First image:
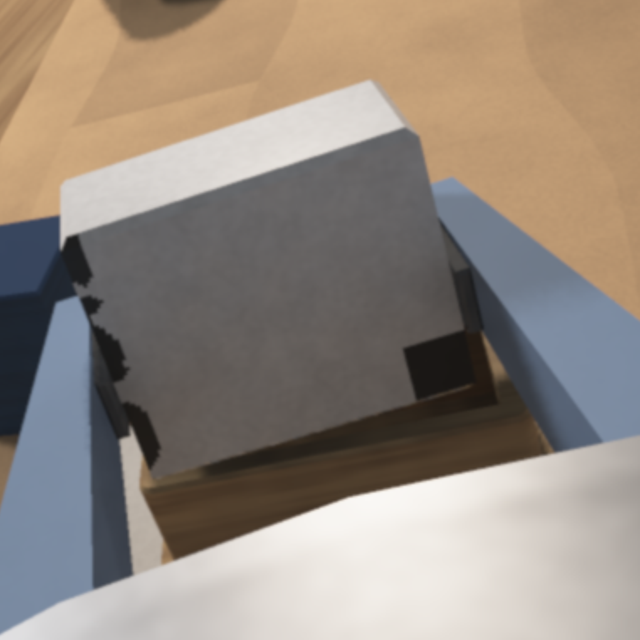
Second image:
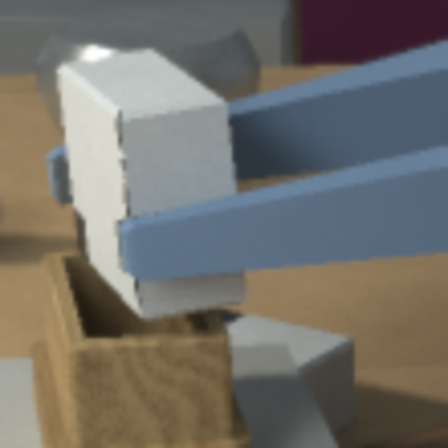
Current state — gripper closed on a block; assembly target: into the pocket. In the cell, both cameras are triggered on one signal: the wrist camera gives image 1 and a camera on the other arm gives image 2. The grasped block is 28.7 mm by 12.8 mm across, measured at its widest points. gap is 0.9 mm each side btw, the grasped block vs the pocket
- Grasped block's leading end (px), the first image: (300, 397)
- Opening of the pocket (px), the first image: (320, 386)
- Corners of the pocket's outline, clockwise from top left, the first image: (169, 371), (474, 303), (501, 403), (161, 471)
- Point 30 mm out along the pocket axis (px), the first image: (225, 109)
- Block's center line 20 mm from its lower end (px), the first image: (240, 208)
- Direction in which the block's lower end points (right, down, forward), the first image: [0.32, 0.83, 0.45]
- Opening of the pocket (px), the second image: (132, 292)
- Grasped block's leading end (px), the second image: (160, 279)
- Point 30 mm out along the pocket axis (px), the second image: (123, 51)
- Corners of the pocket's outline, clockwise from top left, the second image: (61, 256), (175, 249), (209, 332), (84, 339)
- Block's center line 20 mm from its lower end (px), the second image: (142, 119)
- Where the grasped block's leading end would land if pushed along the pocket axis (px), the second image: (161, 294)
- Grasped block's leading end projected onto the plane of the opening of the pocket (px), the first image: (305, 412)
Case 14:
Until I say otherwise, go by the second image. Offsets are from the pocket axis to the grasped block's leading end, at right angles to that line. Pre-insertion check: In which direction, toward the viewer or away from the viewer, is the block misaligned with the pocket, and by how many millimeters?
Toward the viewer, 1 mm
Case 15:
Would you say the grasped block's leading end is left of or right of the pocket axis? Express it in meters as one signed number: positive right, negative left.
0.003
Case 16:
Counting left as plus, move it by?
3 mm
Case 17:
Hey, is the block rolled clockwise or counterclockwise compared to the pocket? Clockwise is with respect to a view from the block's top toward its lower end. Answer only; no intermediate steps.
Counterclockwise
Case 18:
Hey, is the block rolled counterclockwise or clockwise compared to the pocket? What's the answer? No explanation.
Counterclockwise
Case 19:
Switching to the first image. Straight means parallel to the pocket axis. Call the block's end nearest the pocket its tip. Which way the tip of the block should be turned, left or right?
It should be turned to the right.
